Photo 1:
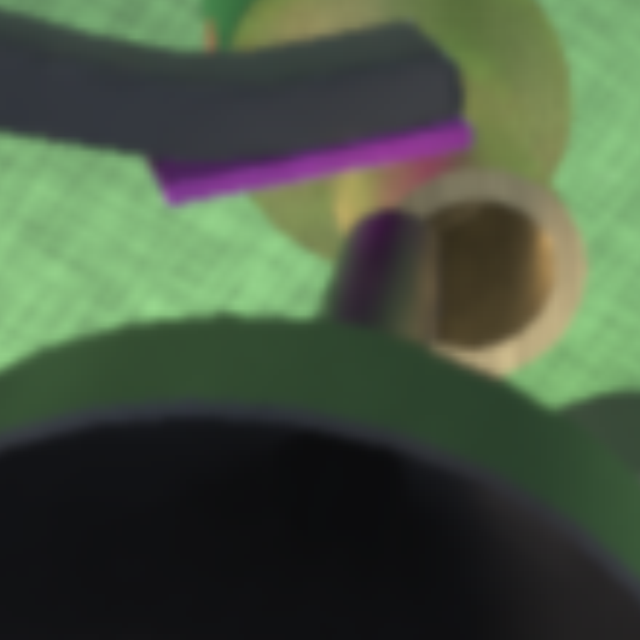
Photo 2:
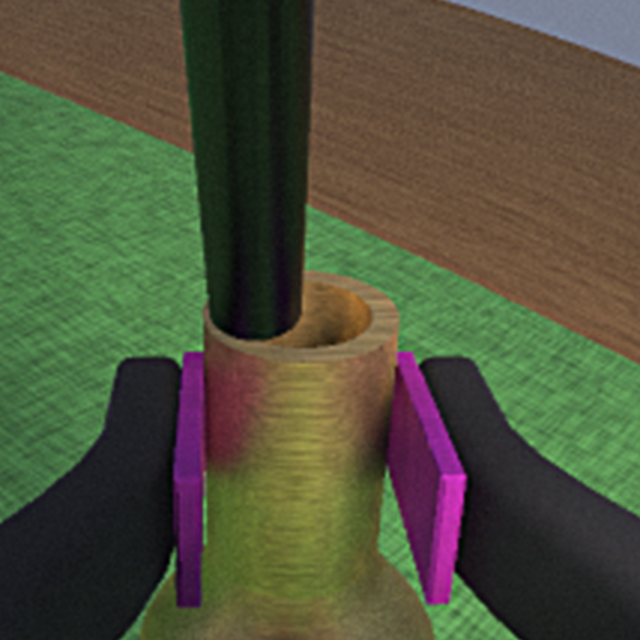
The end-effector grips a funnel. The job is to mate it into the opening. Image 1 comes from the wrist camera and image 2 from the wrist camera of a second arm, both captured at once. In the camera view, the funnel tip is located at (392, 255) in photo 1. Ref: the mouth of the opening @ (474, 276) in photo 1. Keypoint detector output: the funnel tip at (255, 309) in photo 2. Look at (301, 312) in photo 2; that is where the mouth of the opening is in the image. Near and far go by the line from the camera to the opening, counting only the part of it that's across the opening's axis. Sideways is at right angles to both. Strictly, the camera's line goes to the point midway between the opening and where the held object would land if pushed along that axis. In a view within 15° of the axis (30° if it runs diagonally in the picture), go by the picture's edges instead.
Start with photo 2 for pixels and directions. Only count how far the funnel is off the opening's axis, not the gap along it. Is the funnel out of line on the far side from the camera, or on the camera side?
On the camera side, 8.0 mm.
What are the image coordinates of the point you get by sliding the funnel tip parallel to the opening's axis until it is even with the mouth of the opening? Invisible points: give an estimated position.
(255, 348)
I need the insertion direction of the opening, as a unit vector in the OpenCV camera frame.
[0.01, 0.86, 0.51]
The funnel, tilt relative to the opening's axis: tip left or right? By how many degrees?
1.1° right
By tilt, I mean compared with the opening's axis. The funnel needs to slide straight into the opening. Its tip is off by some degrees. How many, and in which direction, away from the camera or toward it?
12.7 degrees, away from the camera.
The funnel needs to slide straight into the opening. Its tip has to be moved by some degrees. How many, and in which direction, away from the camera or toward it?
12.7 degrees, toward the camera.
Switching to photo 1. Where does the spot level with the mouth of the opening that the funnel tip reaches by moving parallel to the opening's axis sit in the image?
(385, 237)
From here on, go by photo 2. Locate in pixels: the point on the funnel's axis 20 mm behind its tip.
(250, 132)
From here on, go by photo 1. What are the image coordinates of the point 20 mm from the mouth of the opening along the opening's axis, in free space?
(515, 367)
